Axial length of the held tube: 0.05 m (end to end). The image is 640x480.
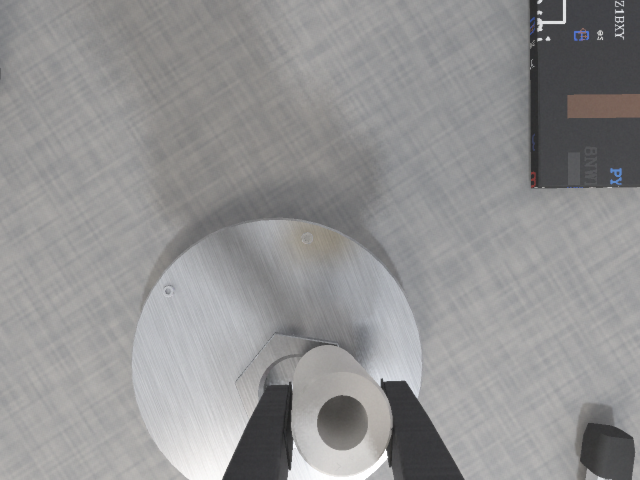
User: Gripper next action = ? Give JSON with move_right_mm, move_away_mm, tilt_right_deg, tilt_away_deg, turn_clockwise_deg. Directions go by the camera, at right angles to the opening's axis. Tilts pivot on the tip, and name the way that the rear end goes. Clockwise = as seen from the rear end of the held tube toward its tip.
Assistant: {"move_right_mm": -12.6, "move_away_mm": 8.2, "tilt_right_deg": -3, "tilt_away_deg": 10, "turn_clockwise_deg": 0}

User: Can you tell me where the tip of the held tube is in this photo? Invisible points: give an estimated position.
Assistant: [327, 380]

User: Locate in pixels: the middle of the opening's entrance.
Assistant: [297, 393]

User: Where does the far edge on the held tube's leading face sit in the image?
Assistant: [326, 417]

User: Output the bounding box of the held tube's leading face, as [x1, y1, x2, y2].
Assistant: [293, 345, 361, 417]

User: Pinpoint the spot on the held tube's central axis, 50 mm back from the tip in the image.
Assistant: [342, 422]

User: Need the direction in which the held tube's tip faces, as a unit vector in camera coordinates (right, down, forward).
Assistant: [-0.06, 0.16, 0.98]

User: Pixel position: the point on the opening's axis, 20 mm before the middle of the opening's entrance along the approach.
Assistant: [294, 417]

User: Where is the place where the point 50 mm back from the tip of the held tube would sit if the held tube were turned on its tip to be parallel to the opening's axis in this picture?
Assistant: [331, 453]

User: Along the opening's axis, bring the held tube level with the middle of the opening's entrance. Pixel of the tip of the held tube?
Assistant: [327, 376]
